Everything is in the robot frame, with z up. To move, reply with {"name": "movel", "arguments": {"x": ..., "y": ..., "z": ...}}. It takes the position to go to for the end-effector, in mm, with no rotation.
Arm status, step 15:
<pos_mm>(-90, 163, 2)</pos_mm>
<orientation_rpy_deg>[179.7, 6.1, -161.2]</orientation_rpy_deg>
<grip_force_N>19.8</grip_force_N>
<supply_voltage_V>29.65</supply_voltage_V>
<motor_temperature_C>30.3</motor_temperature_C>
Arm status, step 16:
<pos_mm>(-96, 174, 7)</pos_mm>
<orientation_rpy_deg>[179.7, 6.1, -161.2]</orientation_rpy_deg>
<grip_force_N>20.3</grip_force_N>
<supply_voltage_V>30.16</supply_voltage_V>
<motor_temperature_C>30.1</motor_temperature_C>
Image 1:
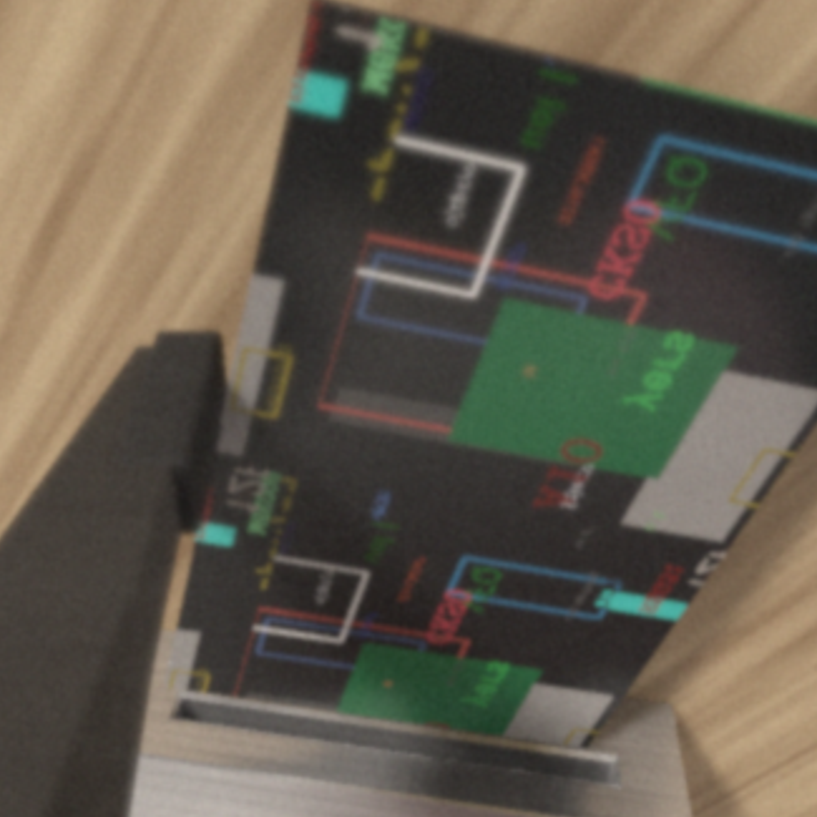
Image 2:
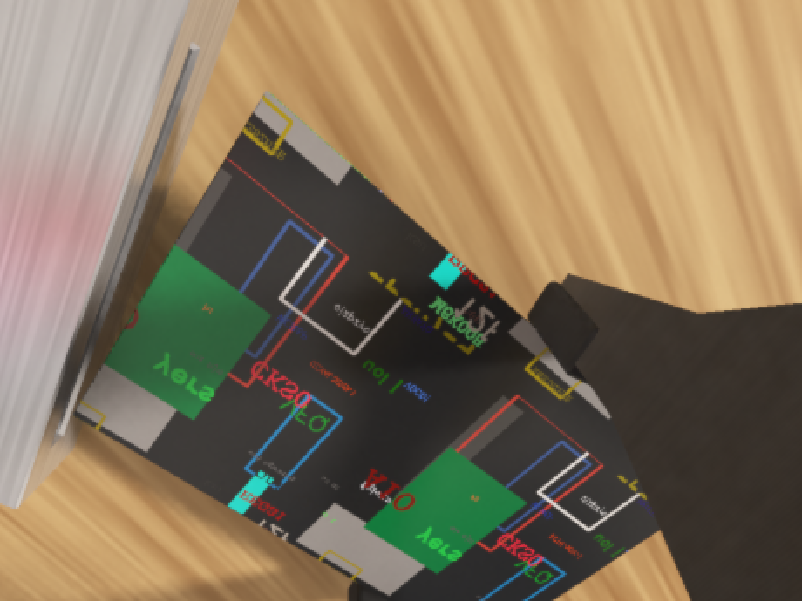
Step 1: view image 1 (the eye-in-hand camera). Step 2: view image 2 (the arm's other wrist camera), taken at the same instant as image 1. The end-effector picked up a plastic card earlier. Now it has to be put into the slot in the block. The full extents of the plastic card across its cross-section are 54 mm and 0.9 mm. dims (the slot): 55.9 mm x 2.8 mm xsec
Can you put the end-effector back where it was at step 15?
{"name": "movel", "arguments": {"x": -90, "y": 163, "z": 2}}
